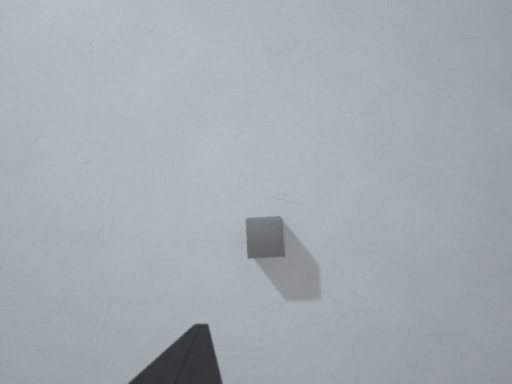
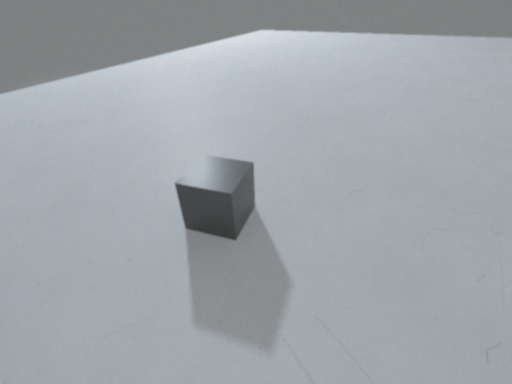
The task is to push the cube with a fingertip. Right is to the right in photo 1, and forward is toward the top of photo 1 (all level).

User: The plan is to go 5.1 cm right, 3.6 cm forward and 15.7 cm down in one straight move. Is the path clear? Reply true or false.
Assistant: true
